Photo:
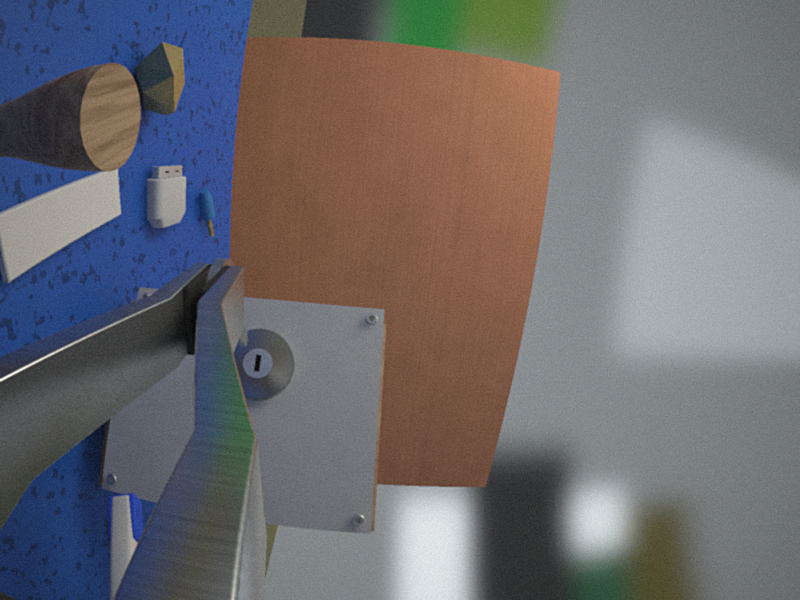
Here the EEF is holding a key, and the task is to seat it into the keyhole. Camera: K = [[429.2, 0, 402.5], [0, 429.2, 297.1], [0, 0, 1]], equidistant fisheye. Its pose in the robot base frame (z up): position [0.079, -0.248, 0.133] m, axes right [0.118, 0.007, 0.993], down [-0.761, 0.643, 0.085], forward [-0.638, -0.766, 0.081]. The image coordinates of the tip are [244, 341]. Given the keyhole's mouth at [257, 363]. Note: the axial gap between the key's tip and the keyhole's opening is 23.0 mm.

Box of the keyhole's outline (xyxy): [253, 354, 261, 371]
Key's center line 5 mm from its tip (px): [242, 337]
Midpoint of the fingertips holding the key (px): [220, 295]
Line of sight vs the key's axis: 21°
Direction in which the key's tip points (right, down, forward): [-0.15, 0.39, 0.91]
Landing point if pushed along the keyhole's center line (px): [257, 357]
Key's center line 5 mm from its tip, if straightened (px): [241, 337]
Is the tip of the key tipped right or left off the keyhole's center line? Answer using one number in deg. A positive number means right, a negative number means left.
-3
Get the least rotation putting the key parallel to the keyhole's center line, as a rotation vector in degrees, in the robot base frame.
[-1, 2, 0]
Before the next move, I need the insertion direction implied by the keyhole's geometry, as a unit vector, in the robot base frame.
[-0.89, -0.45, 0.00]
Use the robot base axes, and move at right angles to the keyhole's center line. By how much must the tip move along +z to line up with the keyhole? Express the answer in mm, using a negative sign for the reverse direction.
1
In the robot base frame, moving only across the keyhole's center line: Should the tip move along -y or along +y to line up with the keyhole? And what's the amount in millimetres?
2 mm +y
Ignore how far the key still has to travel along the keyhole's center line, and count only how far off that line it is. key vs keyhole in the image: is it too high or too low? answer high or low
high
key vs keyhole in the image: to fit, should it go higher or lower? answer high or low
low
